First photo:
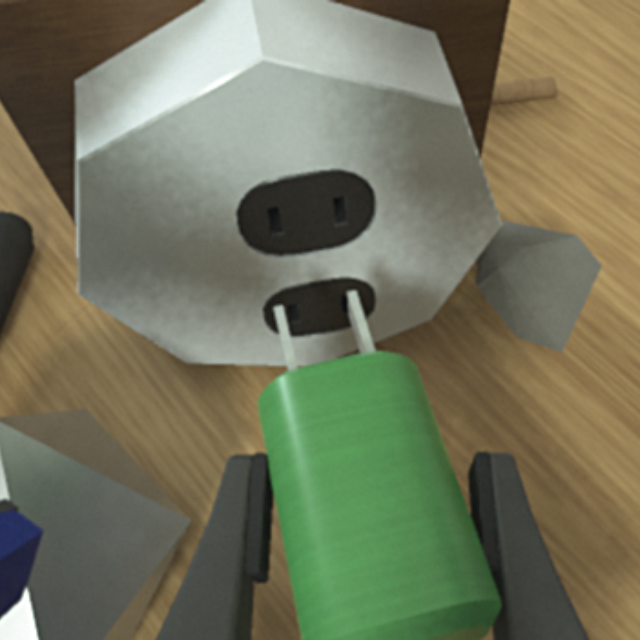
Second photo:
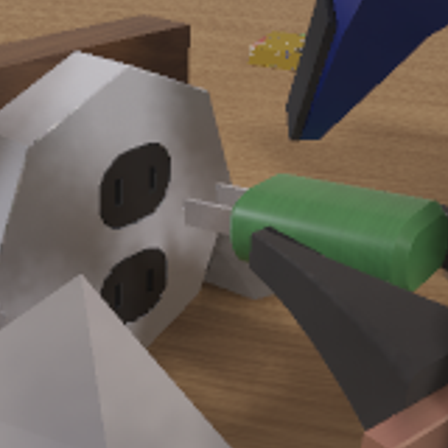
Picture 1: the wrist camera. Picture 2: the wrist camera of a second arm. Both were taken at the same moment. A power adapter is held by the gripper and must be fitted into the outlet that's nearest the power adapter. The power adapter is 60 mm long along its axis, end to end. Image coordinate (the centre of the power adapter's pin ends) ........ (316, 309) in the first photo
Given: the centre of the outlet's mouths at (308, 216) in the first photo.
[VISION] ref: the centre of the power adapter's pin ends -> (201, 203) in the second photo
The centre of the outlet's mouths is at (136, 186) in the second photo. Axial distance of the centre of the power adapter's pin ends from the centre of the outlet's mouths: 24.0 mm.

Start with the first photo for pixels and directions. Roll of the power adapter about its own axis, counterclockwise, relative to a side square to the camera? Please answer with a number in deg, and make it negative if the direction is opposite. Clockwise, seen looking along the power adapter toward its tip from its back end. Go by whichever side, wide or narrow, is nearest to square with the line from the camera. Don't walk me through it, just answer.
-4
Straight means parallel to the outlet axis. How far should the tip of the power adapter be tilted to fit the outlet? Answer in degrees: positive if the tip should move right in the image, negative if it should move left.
+3°
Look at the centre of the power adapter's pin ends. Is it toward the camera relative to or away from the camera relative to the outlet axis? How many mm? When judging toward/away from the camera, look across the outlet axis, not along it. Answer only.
Toward, 3.6 mm
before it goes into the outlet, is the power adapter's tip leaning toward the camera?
no
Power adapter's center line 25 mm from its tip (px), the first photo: (349, 429)
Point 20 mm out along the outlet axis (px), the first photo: (326, 300)
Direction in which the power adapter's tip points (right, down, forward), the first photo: [-0.25, -0.83, 0.50]
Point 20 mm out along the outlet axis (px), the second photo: (194, 208)
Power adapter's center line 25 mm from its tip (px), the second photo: (289, 222)
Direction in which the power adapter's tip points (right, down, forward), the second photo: [-0.73, -0.13, 0.67]
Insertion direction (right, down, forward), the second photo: [-0.71, -0.25, 0.66]
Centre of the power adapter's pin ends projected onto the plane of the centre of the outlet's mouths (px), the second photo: (130, 175)
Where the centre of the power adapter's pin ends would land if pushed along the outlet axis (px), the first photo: (294, 205)
